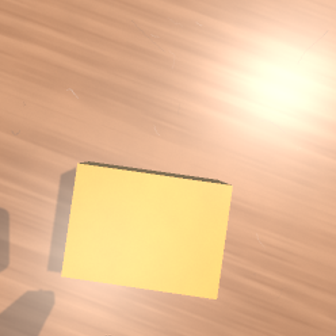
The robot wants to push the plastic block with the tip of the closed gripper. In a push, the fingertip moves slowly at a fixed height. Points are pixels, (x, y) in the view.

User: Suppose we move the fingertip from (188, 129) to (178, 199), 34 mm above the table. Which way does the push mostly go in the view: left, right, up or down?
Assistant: down

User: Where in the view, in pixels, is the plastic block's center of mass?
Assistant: (146, 223)

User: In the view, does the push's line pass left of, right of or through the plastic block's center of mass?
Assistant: Right of it

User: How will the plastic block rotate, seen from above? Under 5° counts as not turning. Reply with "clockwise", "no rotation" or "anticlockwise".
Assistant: clockwise
